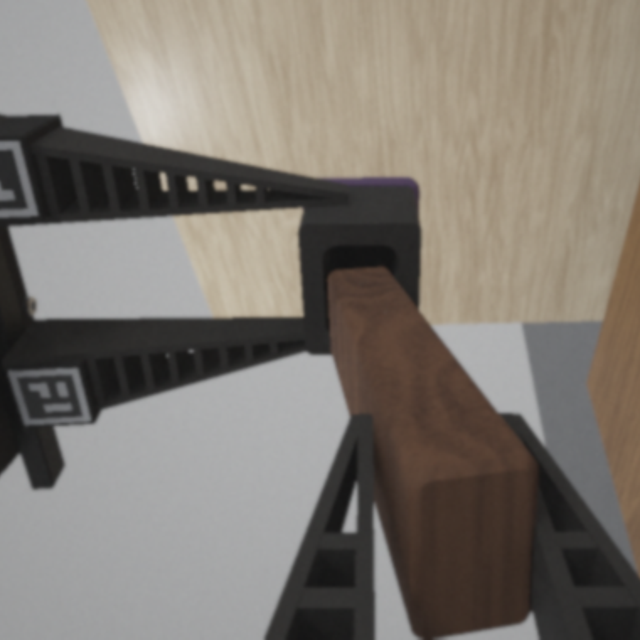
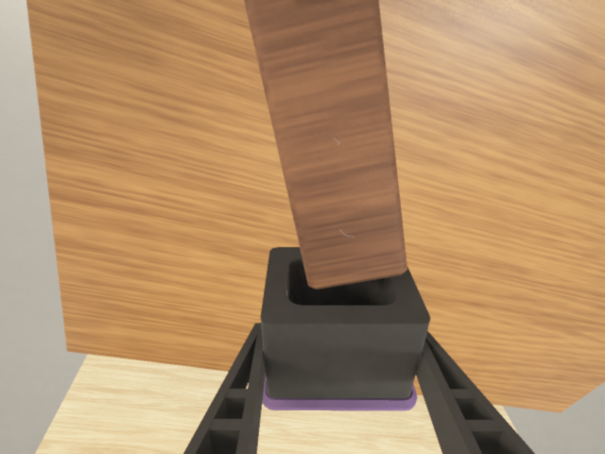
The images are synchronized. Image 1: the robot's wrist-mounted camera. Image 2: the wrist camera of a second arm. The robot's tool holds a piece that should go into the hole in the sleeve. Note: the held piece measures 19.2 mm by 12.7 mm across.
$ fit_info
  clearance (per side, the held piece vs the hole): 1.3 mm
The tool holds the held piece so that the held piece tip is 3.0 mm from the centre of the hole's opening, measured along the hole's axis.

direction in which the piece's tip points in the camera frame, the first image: [-0.16, -0.22, 0.96]
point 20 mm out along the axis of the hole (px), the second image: [345, 193]

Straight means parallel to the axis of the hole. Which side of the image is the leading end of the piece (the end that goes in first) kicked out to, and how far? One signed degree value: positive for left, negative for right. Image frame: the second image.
-13.0°
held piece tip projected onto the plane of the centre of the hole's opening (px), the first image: [359, 304]
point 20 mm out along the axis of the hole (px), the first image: [359, 348]
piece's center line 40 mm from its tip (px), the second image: [318, 57]
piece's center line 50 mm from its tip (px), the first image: [423, 445]
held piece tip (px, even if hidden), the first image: [359, 312]
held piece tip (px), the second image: [354, 268]

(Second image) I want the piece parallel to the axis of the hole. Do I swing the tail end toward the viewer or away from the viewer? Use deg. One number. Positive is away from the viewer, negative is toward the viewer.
-8.2

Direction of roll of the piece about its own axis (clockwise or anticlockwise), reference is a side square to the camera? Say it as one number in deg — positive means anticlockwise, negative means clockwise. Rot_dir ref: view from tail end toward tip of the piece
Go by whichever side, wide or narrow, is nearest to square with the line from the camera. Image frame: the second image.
2.9
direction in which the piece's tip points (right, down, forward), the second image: [0.21, 0.92, 0.34]
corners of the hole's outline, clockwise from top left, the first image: [321, 245], [398, 244], [397, 336], [325, 337]
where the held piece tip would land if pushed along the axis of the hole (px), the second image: [353, 280]

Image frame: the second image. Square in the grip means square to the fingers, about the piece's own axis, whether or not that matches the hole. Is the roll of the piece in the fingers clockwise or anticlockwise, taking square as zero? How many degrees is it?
anticlockwise, 1.0°
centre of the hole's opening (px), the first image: [360, 292]
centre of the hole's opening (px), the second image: [339, 279]
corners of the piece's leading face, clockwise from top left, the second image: [312, 264], [390, 250], [404, 274], [313, 289]

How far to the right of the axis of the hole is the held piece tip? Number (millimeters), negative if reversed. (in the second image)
2.9
